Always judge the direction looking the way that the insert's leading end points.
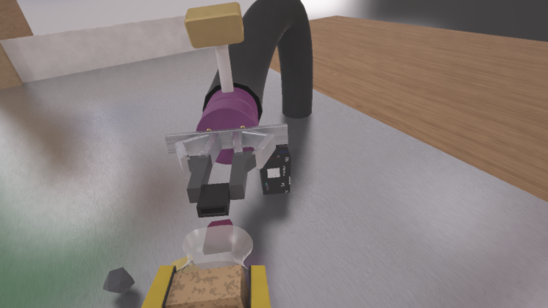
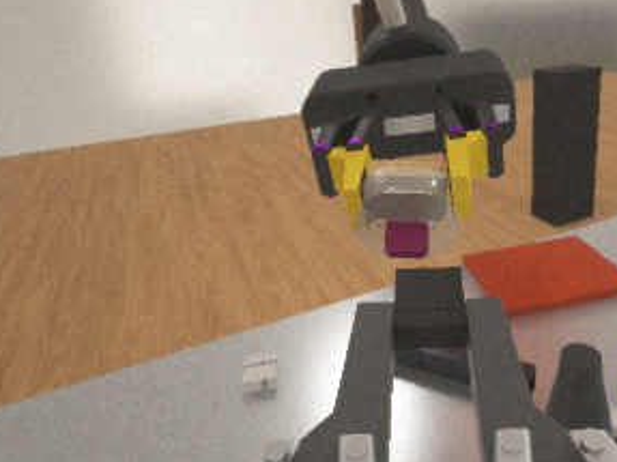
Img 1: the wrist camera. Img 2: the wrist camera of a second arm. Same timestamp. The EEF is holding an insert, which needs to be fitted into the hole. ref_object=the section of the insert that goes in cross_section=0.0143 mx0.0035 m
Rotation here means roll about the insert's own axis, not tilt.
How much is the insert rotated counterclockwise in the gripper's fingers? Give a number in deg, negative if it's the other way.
10.5
